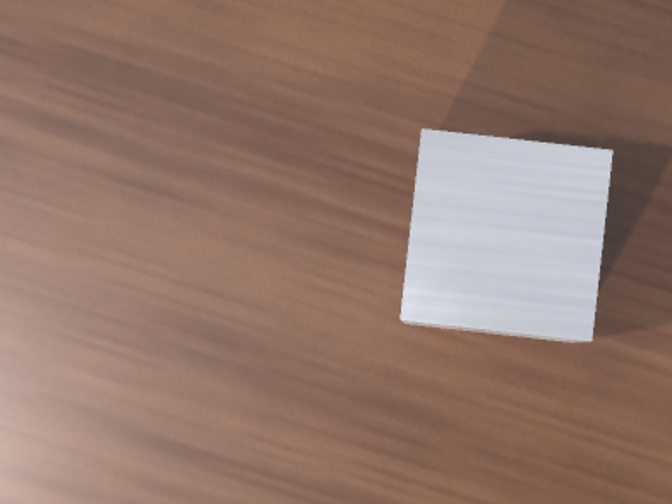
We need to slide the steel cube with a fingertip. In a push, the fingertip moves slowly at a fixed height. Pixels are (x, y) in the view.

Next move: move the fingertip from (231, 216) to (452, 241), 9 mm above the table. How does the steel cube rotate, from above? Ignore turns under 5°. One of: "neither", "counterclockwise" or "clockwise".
neither
